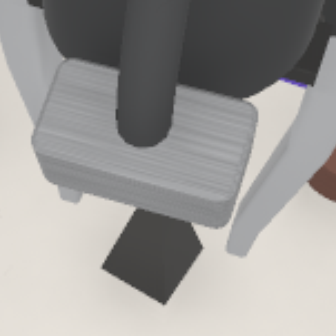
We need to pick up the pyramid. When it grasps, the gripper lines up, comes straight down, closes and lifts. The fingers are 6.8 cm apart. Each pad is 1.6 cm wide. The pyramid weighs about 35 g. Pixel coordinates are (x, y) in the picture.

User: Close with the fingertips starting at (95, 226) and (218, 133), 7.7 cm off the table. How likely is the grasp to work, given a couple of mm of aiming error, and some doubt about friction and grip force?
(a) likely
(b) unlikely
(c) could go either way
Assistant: b
